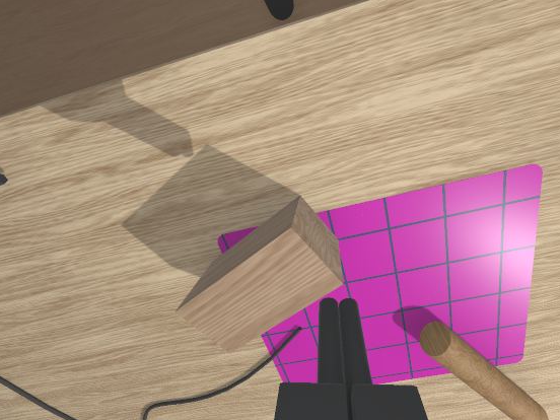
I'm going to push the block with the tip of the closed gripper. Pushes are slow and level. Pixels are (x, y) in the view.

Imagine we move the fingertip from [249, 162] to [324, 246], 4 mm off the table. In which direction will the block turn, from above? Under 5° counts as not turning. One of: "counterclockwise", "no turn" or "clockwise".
clockwise
